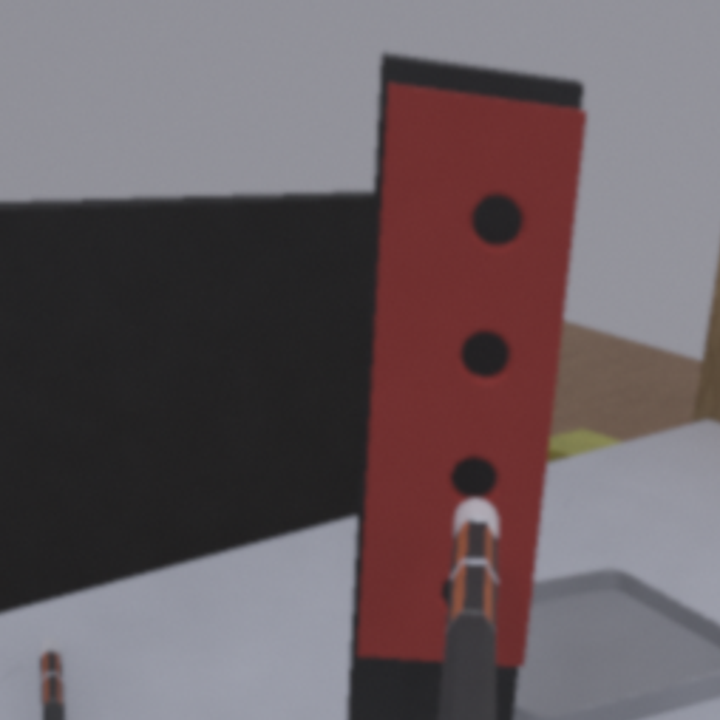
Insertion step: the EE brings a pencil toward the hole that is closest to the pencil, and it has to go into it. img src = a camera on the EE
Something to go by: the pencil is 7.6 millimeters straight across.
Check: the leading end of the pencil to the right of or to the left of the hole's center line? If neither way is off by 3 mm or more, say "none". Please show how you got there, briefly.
Leading end at (476, 517), hole at (474, 481)
Gap along the axis ≈ 20.4 mm
Pushed straight in, it lands at (473, 481)
Its miss has a component of 1.0 px to the left
Scale that way ≈ 5.11 px/mm
Offset = 1.0 / 5.11 = 0.2 mm
So: none
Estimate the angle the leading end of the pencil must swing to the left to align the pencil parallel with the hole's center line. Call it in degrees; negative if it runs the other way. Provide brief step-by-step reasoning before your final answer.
Leading end at (476, 517)
50 mm back along its center line: (471, 625)
If it were straight, that would be at (486, 630)
The difference has a component of 14.0 px to the left
At about 6.59 px/mm, that's 14.0 / 6.59 = 2.1 mm
Its tail end leans asin(2.1 / 50) = 2° that way, so its leading end points to the right
So: 2
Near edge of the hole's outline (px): (472, 458)
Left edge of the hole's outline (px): (450, 482)
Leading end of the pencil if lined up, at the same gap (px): (477, 516)
